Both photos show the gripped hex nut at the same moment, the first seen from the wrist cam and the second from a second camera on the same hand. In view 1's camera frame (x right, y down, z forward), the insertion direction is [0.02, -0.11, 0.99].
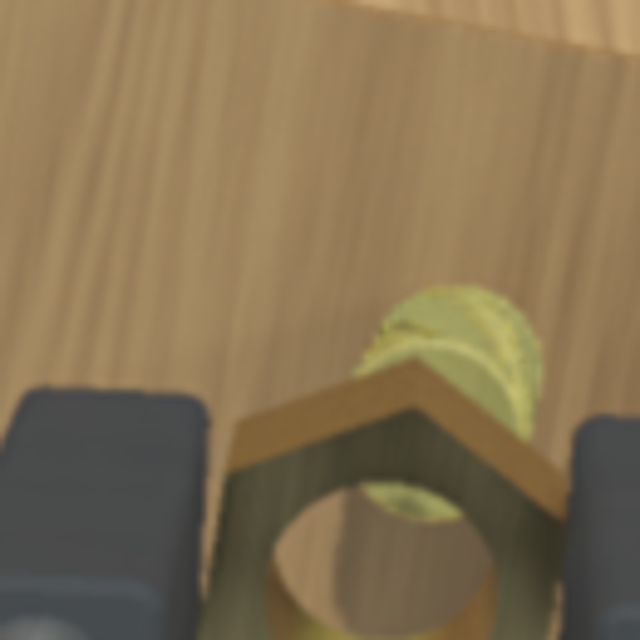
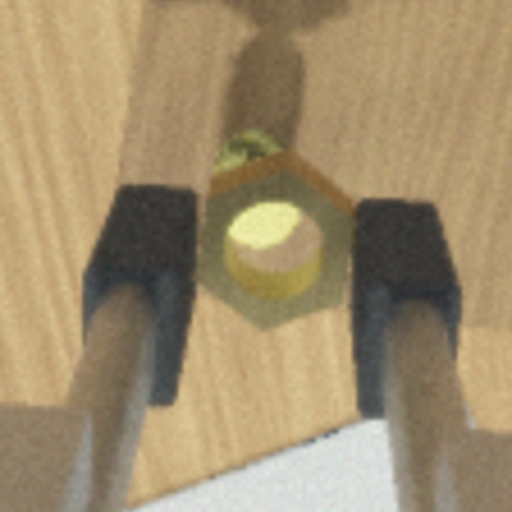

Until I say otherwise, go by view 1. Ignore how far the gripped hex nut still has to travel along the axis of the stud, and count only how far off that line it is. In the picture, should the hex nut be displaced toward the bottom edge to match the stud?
No
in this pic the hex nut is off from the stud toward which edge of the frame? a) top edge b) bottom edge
b
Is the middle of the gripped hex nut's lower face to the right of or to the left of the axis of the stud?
Left
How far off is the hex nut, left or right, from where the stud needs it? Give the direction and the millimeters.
1.2 mm left
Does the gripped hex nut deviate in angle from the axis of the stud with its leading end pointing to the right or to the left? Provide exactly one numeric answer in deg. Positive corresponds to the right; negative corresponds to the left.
-5
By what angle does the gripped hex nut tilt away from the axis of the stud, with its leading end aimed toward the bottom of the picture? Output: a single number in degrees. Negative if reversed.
-4
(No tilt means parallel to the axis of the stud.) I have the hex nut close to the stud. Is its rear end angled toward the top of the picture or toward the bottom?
Bottom
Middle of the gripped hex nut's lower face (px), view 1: [384, 535]
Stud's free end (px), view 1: [430, 431]
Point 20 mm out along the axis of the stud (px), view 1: [390, 529]
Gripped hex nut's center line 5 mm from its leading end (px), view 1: [382, 570]
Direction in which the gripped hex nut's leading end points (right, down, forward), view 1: [-0.07, -0.19, 0.98]
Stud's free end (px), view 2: [260, 211]
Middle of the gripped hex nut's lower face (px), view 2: [276, 226]
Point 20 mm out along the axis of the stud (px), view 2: [271, 281]
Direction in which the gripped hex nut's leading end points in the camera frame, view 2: [-0.07, -0.19, 0.98]
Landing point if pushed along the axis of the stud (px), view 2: [269, 190]
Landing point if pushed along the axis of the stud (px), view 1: [407, 480]
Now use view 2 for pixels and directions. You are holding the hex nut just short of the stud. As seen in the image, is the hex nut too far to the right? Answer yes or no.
Yes
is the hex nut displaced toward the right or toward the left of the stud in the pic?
toward the right
